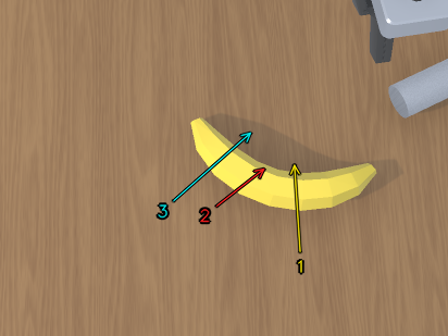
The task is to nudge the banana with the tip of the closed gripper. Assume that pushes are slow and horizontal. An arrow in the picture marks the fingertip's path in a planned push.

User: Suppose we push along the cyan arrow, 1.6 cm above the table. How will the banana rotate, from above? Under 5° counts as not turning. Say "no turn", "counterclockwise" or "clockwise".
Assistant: clockwise
